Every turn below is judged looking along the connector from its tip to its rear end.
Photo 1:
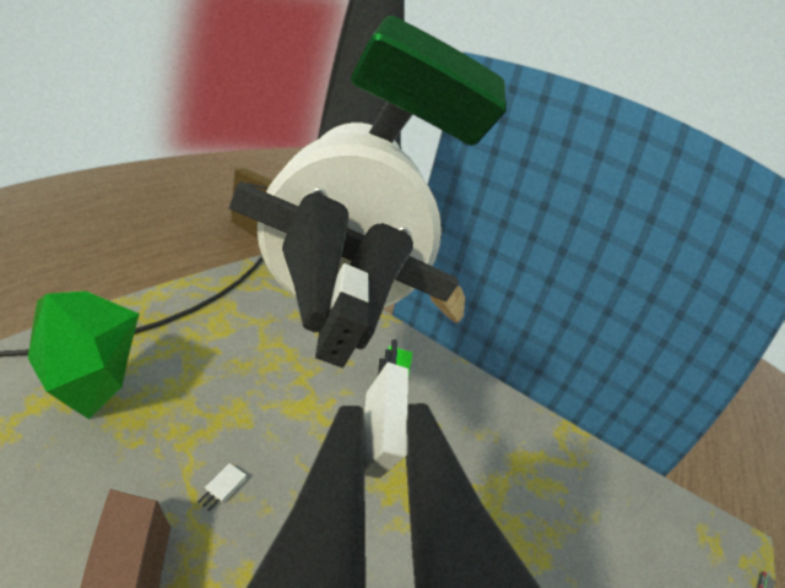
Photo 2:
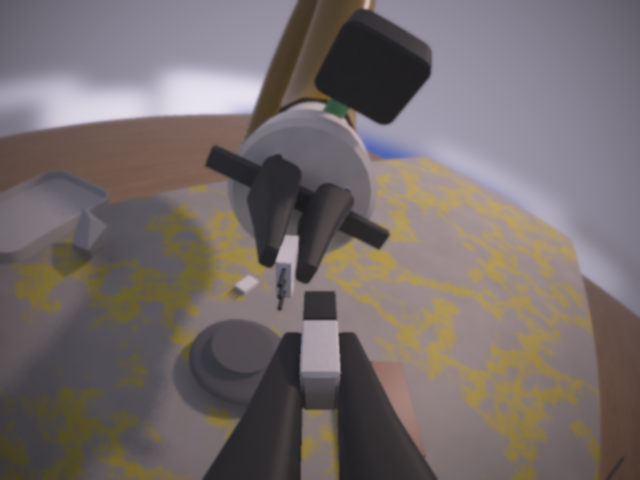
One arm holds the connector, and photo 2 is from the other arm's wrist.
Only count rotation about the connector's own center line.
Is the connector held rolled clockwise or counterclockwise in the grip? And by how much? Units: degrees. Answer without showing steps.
25° counterclockwise
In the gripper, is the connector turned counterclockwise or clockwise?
counterclockwise
